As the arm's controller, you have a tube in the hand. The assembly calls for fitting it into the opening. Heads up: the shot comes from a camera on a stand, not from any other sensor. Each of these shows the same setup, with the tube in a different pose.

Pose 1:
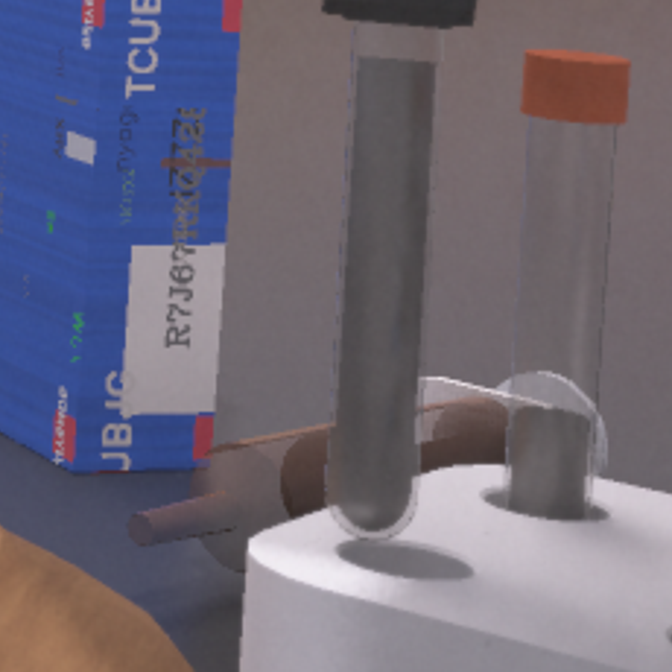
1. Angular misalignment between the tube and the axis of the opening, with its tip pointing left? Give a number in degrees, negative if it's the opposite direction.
-0.6
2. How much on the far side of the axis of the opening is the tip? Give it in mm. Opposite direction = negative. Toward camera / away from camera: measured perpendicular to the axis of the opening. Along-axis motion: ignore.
2.5
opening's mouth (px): (406, 559)
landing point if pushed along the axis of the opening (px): (368, 546)

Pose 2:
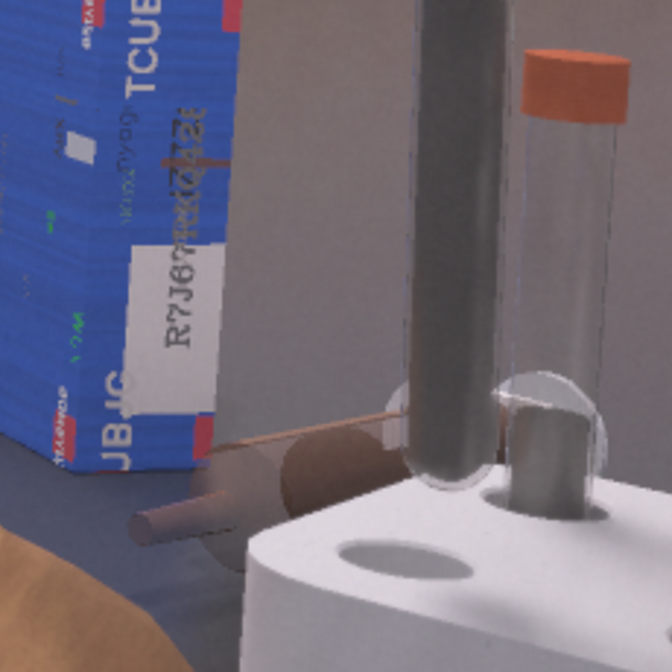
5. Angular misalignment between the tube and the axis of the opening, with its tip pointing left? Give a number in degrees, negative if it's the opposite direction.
-1.7
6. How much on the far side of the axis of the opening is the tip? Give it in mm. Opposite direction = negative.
-6.2
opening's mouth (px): (406, 559)
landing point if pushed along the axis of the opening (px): (440, 582)

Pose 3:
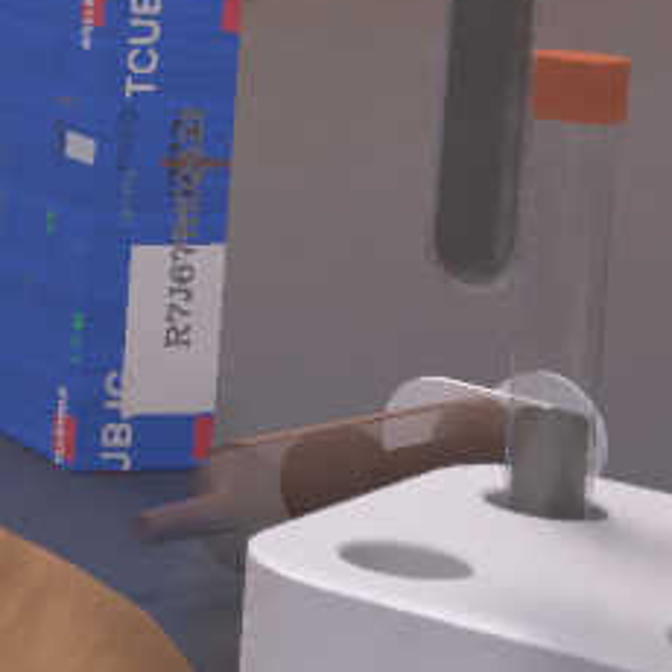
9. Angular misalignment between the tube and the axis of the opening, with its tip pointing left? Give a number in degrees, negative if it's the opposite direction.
0.5
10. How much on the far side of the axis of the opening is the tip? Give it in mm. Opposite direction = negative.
3.2
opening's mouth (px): (406, 559)
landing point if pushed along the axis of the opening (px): (452, 555)

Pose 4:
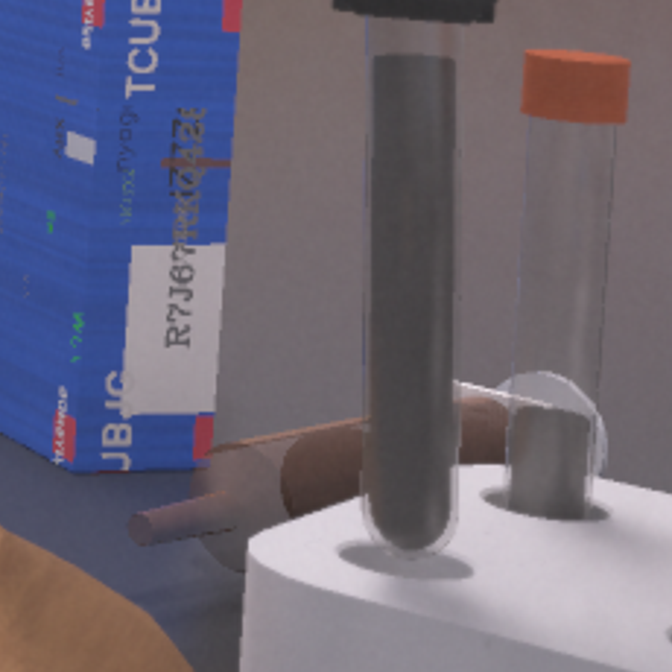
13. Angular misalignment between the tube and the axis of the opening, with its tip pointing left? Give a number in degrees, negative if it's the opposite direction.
-3.2
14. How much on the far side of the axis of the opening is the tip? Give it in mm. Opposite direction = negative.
-7.8
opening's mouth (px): (406, 559)
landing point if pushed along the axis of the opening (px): (407, 583)

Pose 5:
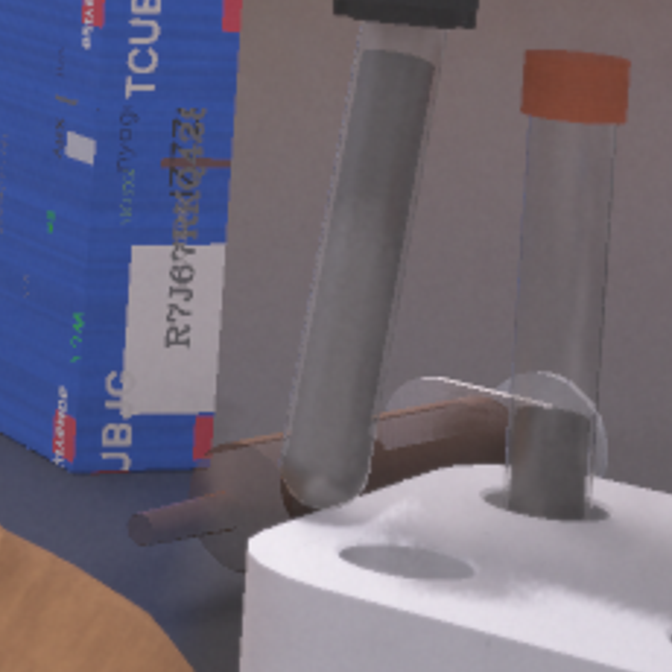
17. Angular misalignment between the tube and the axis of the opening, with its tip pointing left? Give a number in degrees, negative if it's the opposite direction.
6.2
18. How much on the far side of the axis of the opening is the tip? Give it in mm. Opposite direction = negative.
9.2
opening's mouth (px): (406, 559)
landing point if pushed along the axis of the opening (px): (315, 520)

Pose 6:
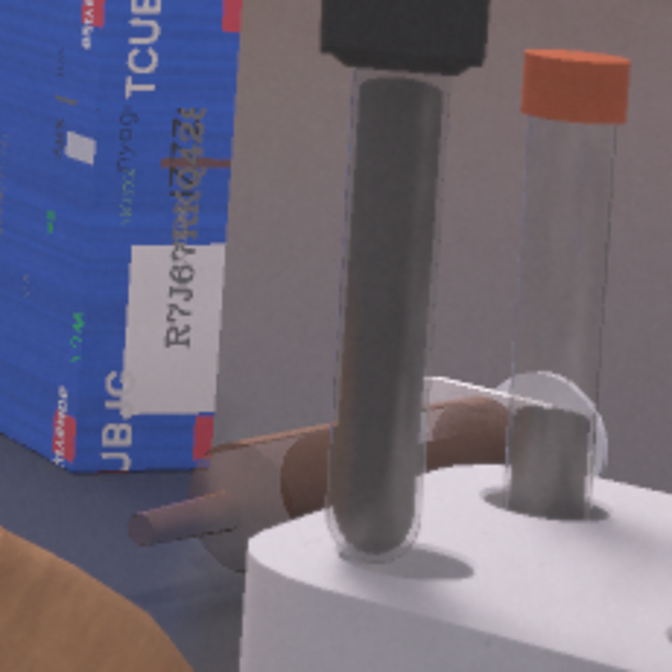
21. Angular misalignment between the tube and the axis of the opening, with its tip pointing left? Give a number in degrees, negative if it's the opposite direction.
-0.1
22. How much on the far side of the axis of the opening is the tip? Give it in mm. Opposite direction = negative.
-3.6
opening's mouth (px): (406, 559)
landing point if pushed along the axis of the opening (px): (369, 564)

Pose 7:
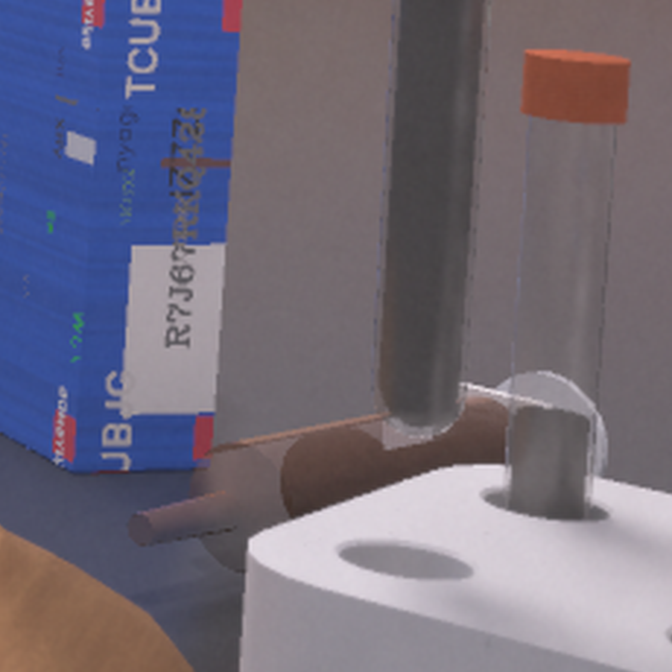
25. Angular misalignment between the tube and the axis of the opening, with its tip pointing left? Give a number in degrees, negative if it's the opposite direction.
-0.4
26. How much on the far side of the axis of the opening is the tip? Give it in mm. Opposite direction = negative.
-1.9
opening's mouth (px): (406, 559)
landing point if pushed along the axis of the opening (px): (406, 564)

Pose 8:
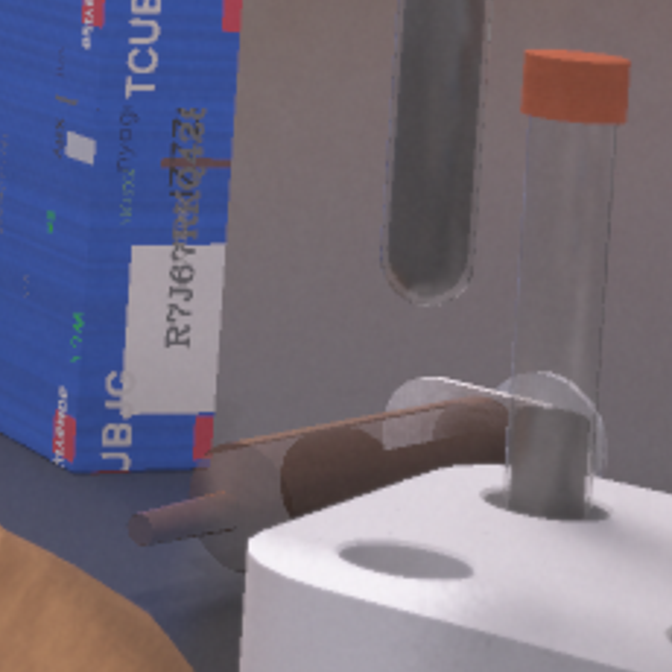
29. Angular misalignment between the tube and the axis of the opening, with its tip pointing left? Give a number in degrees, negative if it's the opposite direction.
0.0
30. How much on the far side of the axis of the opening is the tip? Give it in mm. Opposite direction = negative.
0.0
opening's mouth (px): (406, 559)
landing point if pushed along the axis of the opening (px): (406, 559)
